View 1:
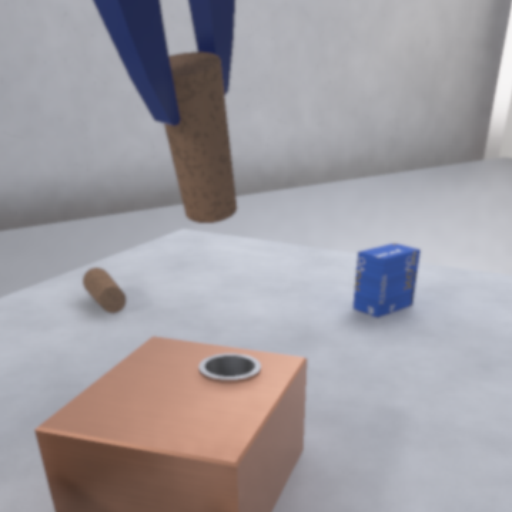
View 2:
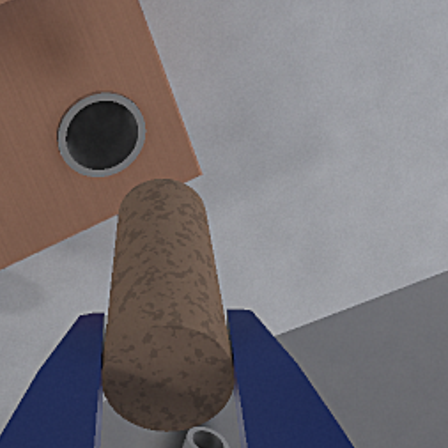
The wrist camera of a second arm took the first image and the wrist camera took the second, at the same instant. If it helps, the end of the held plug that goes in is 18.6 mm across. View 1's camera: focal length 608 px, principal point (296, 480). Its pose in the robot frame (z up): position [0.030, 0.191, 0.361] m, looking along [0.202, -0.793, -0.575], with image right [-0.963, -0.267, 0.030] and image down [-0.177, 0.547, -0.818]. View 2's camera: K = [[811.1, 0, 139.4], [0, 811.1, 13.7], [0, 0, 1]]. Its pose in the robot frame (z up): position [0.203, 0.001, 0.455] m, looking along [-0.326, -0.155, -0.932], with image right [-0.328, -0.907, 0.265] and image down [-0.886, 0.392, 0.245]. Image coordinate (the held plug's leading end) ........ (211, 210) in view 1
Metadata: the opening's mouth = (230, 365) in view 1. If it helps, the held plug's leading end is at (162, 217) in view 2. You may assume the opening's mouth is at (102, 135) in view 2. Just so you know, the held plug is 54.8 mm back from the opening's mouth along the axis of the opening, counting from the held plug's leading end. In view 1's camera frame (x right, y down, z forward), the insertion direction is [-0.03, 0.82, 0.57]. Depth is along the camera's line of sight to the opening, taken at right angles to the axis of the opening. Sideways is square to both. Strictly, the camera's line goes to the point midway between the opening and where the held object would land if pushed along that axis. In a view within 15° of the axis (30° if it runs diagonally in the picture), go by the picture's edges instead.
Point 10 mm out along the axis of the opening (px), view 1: (229, 341)
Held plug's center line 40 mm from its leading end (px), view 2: (167, 368)
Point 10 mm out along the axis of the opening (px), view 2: (111, 151)
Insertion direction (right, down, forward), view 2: [-0.27, -0.25, 0.93]
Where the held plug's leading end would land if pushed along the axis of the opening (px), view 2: (100, 116)
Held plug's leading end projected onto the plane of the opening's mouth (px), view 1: (218, 362)

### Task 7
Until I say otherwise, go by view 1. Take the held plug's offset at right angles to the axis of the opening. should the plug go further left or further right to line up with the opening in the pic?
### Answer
further right

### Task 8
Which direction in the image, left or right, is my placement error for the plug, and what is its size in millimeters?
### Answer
Left, 4.3 mm

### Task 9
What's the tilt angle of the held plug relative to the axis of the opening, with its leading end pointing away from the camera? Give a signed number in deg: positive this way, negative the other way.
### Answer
+14.9

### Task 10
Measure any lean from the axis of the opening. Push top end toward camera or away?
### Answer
away

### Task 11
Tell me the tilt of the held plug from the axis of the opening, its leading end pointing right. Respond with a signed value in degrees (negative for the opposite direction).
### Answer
+7.0

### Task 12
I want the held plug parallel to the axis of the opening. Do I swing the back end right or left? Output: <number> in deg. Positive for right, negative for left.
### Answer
+7.0

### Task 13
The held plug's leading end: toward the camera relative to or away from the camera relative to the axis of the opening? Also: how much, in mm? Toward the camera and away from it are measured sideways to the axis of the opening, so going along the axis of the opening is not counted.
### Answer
Away, 3.4 mm

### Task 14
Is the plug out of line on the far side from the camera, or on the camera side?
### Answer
On the far side from the camera, 3.4 mm.
